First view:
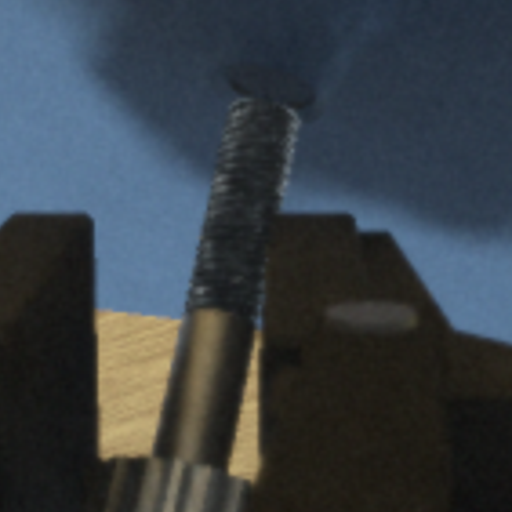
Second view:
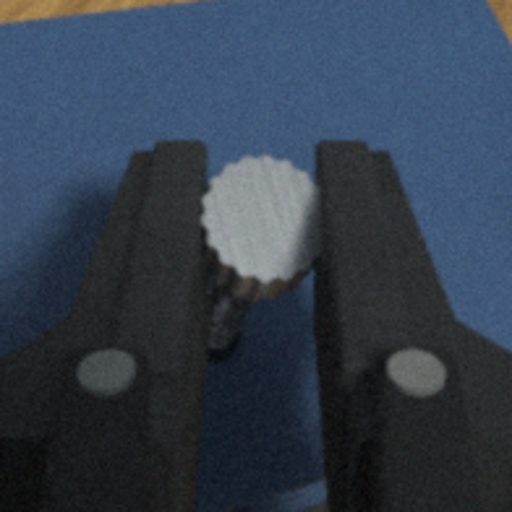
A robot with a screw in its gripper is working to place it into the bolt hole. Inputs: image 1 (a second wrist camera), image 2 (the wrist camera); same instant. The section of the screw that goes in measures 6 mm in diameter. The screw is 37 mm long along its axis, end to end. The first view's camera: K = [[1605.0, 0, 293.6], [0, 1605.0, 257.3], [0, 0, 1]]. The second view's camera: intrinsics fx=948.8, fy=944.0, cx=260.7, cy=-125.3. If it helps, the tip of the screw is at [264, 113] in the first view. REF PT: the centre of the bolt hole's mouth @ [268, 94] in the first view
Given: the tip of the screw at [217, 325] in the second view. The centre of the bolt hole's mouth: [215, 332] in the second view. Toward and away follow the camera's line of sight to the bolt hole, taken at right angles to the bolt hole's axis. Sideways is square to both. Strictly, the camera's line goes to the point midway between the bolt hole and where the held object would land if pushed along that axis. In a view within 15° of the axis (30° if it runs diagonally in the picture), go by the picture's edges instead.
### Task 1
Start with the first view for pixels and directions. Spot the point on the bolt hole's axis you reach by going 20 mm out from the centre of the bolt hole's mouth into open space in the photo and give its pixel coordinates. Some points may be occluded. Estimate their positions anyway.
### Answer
[203, 324]
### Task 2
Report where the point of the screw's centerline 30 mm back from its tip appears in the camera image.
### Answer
[187, 471]
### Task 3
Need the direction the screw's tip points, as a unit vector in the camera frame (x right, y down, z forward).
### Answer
[0.18, -0.90, 0.39]
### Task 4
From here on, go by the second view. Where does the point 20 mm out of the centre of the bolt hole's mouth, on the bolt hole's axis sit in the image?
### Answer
[248, 275]
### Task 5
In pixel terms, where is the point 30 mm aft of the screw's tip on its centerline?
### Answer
[254, 241]
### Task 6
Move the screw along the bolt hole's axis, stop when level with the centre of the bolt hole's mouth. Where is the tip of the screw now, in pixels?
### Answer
[215, 329]
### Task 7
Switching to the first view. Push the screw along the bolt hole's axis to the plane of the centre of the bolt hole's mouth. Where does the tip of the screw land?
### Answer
[269, 96]
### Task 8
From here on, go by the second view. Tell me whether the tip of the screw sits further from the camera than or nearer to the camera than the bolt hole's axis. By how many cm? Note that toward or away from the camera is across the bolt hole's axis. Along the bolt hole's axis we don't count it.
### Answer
further, 0.03 cm
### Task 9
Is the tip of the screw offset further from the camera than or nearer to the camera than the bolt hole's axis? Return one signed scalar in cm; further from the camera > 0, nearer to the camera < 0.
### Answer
0.03
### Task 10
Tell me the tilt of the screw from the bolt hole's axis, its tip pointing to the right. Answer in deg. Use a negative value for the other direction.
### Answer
2
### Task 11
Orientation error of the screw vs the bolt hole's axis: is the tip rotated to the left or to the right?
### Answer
right
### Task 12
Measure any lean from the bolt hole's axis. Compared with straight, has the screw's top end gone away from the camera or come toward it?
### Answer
Toward
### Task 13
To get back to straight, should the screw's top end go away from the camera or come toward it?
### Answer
Away
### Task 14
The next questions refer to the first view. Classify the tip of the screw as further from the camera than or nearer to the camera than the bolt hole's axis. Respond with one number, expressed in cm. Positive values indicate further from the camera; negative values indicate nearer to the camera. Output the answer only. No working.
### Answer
0.03
